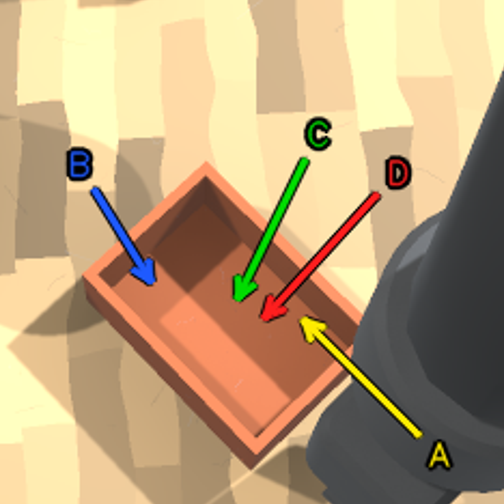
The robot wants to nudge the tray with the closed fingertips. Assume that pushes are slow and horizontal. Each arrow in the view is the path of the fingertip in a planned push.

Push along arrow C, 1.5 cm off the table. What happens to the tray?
It slides along with almost no turn.

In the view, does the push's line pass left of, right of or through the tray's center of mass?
Through it

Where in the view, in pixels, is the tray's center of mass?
[228, 318]

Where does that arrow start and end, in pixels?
From [304, 160] to [238, 297]
